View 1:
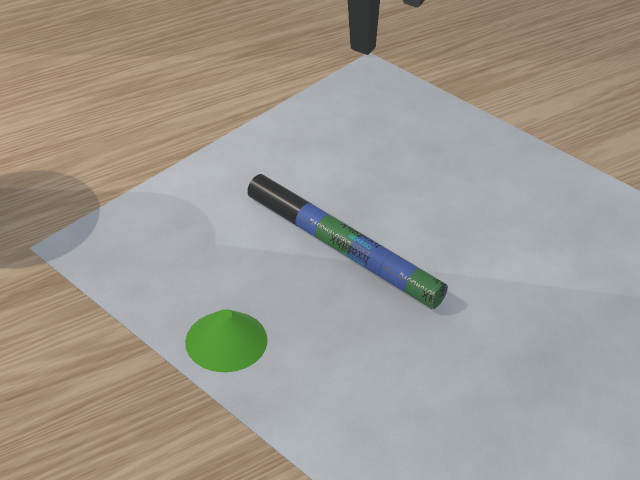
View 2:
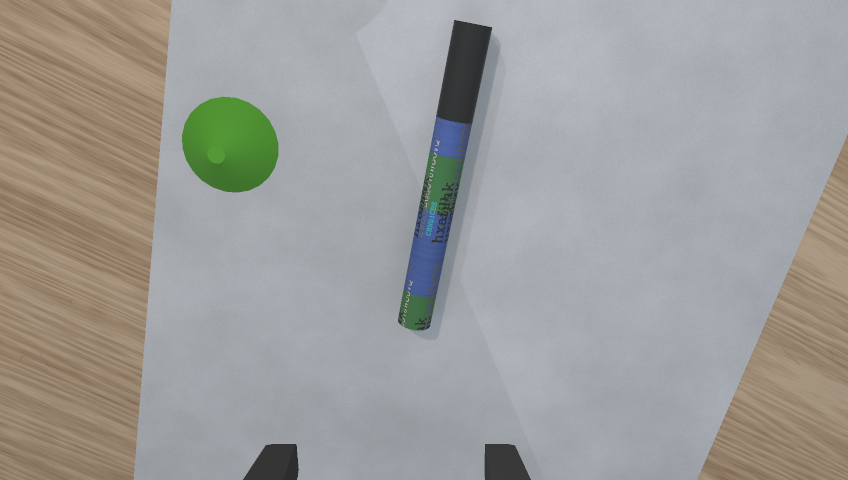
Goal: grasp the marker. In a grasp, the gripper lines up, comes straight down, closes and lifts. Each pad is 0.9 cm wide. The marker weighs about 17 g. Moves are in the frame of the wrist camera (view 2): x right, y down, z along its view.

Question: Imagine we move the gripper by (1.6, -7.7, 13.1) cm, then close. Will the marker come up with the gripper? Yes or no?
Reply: No

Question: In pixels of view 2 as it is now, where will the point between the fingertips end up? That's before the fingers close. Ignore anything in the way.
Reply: (441, 181)

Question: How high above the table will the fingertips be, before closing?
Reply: 1.6 cm

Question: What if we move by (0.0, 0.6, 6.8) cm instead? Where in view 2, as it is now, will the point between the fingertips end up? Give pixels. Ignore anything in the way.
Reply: (401, 406)

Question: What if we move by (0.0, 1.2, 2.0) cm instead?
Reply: (394, 476)
